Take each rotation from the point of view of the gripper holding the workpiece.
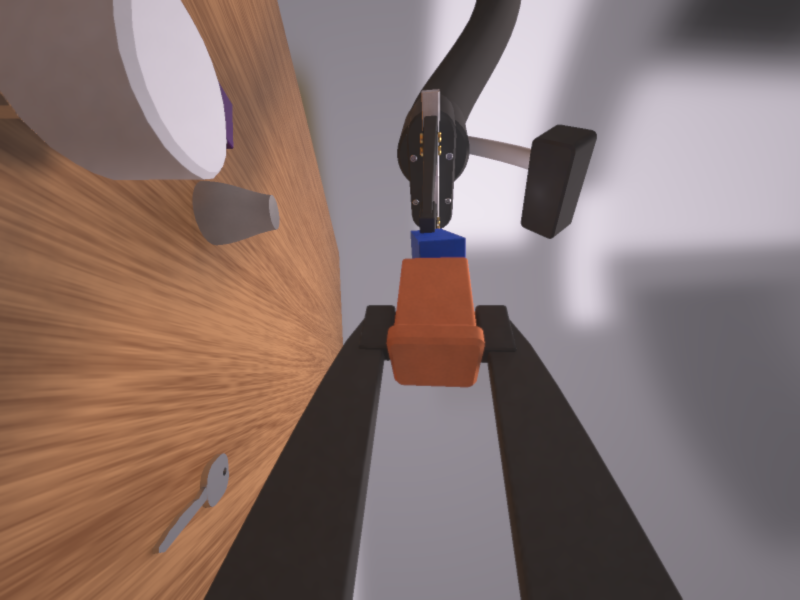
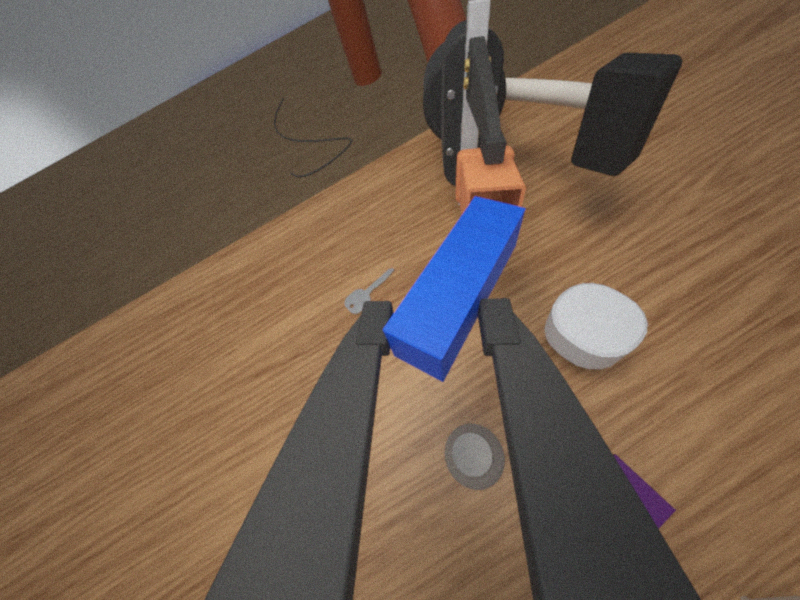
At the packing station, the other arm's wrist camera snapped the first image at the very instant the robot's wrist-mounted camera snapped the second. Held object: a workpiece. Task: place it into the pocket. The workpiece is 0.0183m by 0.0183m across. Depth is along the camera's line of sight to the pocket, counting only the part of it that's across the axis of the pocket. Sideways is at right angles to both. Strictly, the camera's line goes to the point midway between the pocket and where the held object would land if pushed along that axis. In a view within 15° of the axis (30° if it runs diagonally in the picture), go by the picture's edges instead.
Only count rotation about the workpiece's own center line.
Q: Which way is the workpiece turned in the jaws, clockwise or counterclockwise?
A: Counterclockwise
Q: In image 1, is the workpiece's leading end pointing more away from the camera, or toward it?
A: Toward
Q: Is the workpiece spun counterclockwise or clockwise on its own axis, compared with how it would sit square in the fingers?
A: Counterclockwise
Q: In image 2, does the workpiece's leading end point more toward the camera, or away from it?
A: Away
